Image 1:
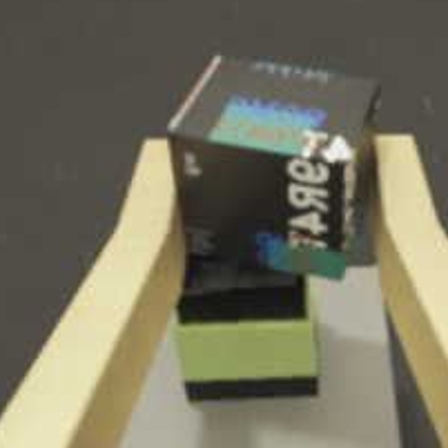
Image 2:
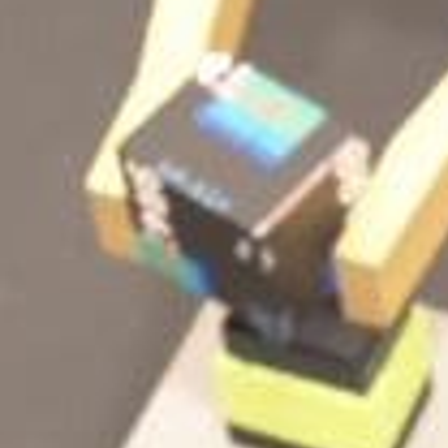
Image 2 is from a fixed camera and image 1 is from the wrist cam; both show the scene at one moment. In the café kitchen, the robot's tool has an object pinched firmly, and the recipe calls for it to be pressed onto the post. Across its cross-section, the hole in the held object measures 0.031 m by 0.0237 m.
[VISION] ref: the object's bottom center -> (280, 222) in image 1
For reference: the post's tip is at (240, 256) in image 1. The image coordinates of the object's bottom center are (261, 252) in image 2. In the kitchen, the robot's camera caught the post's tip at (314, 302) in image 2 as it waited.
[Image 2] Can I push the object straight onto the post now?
No. Twist the object 17 degrees counterclockwise, as seen from its rear end. Shift the object 8.5 mm right and 5.6 mm toward the camera. Then push it straight on.

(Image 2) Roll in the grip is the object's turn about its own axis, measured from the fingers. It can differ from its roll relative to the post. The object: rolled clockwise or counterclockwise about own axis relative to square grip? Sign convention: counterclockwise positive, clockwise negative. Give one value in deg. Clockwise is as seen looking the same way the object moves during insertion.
-17

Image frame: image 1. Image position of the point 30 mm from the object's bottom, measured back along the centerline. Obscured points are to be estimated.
(276, 113)

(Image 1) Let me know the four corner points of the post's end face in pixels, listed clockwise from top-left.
(181, 226), (303, 220), (305, 289), (172, 295)

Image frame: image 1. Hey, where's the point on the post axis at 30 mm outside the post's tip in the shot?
(226, 155)

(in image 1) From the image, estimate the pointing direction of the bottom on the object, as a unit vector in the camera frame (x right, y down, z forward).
[0.01, 0.75, 0.66]

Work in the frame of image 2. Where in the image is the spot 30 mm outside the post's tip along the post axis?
(299, 203)

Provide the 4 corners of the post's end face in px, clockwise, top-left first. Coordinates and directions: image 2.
(267, 236), (410, 279), (363, 369), (218, 325)

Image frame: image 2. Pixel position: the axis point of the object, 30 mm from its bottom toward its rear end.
(238, 148)

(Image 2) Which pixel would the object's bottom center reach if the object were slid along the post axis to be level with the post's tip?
(266, 286)

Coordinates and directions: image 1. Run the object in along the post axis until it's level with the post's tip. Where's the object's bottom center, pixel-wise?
(283, 255)

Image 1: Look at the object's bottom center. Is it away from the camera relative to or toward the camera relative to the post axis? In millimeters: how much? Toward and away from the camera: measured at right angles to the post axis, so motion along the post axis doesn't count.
toward, 1.4 mm

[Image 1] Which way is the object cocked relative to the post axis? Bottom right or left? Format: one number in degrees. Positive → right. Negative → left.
-2

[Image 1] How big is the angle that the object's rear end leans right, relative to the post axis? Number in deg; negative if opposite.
+2
